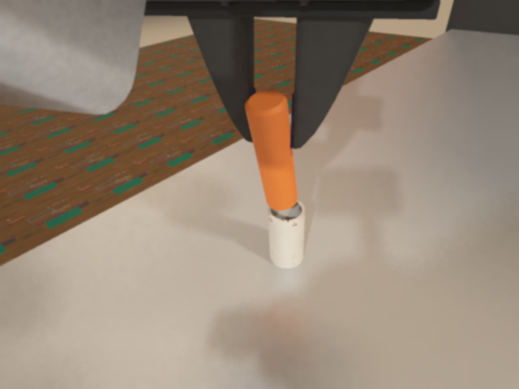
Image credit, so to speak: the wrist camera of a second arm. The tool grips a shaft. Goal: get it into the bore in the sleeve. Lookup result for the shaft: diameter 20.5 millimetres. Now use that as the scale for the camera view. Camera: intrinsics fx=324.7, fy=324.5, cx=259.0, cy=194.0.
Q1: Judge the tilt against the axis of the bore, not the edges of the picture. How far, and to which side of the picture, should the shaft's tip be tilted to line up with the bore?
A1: 5° to the left

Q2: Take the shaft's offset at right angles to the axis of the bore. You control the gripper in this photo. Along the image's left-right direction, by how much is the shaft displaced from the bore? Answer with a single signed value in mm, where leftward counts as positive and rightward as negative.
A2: +3 mm

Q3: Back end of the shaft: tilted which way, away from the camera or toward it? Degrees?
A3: Toward the camera, 12°

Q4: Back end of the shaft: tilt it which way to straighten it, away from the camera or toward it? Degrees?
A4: Away from the camera, 12°

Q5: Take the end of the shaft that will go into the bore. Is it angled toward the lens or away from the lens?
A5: Away from the lens
